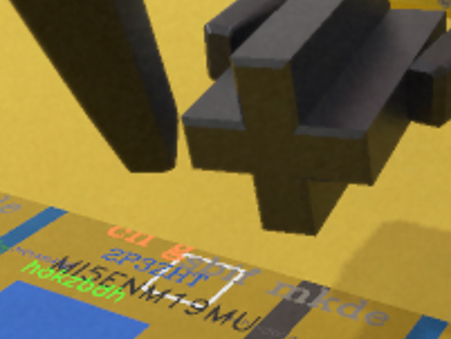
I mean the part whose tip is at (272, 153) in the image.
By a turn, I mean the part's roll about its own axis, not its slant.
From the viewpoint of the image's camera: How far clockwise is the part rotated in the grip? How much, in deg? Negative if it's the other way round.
-4
